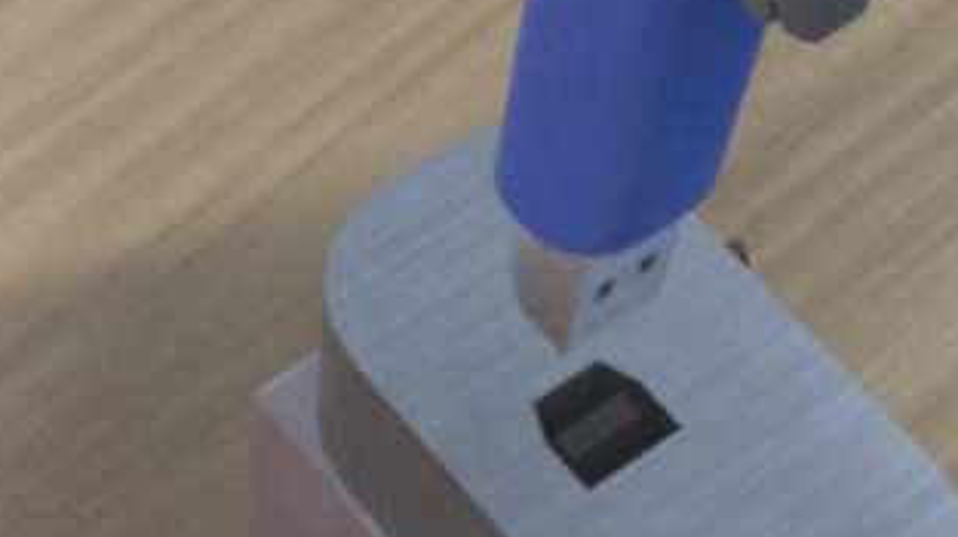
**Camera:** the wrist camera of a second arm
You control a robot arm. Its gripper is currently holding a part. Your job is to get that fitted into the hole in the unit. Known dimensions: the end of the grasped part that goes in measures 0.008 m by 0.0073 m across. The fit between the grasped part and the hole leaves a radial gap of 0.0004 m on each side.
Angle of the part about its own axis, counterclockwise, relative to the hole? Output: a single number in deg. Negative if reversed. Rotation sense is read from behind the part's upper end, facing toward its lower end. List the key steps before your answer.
Across its lower end, its midline runs from [540, 254] to [610, 329]
Matched to the hole, that would run from [540, 254] to [610, 329]
So it's rolled about 0°
So: 0

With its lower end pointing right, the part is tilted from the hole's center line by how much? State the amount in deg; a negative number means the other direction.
0

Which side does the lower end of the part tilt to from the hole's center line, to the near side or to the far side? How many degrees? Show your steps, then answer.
Lower end at [575, 291]
20 mm back along its center line: [627, 85]
If it were straight, that would be at [623, 95]
The difference has a component of 11.1 px to the far side
At about 14.08 px/mm, that's 11.1 / 14.08 = 0.8 mm
Its upper end leans asin(0.8 / 20) = 2° that way, so its lower end points to the near side
So: near side, 2°

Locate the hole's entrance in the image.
[600, 419]

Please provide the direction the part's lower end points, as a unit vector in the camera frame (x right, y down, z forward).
[-0.01, 0.41, 0.91]

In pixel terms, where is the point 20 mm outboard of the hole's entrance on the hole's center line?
[646, 258]

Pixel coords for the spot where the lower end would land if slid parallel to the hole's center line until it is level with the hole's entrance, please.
[546, 407]

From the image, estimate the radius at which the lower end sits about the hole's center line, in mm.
3.9 mm
